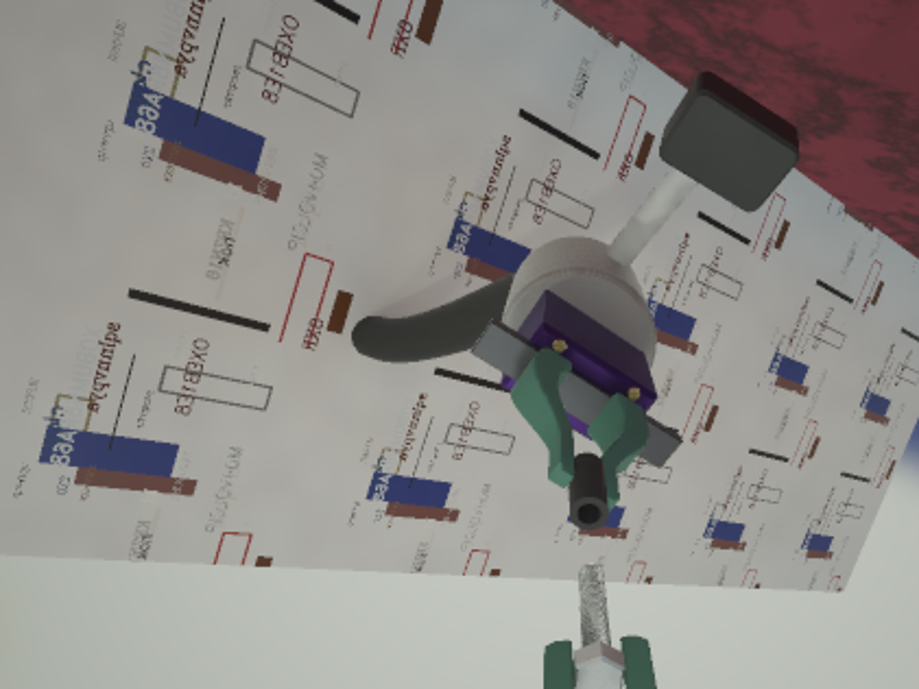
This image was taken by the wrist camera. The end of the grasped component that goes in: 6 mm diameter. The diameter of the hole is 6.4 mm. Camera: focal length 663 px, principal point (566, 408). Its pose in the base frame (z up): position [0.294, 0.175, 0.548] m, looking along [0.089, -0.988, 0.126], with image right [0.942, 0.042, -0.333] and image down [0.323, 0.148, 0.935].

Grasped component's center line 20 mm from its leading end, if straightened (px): (594, 637)
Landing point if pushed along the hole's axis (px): (587, 510)
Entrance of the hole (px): (589, 513)
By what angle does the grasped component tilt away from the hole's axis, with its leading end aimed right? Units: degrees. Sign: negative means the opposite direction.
-0.8
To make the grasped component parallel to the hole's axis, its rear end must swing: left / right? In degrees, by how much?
Left, 0.8 deg
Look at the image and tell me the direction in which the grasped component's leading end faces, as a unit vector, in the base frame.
[-0.06, -0.96, -0.26]
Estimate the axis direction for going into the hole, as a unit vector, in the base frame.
[-0.06, -0.96, -0.28]
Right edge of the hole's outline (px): (601, 513)
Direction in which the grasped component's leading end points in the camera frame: [-0.01, -0.40, 0.92]
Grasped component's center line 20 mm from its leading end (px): (595, 635)
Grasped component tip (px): (590, 573)
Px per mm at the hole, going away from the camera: 3.2
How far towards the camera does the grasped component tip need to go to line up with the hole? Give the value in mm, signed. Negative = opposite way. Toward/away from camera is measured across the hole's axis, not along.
-1
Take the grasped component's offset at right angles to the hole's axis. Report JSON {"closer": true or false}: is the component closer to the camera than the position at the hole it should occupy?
{"closer": true}
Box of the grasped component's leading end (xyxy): [578, 562, 603, 583]
